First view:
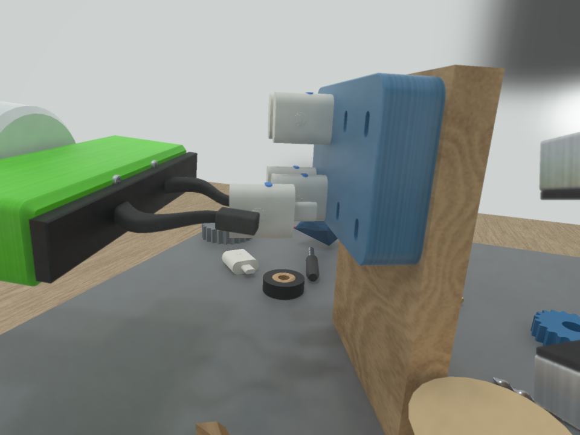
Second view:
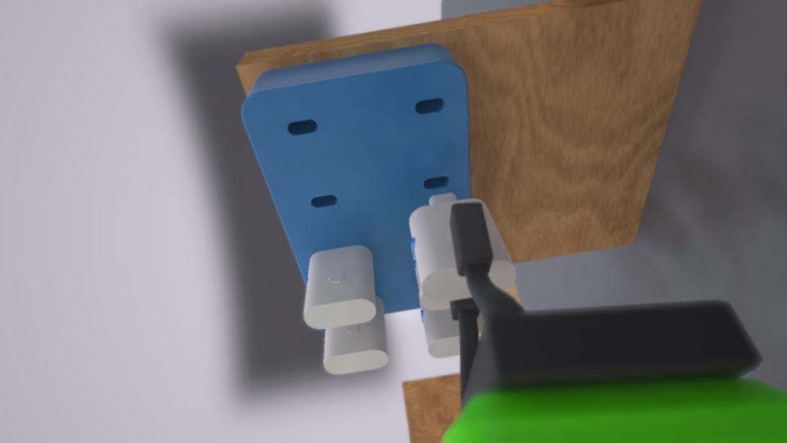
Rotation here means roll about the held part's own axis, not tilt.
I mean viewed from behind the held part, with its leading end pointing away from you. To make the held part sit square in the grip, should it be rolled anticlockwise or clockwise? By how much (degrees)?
4 degrees clockwise

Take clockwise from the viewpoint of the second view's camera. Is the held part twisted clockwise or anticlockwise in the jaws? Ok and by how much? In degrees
4 degrees anticlockwise

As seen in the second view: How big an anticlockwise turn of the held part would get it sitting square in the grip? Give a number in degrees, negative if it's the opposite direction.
-4
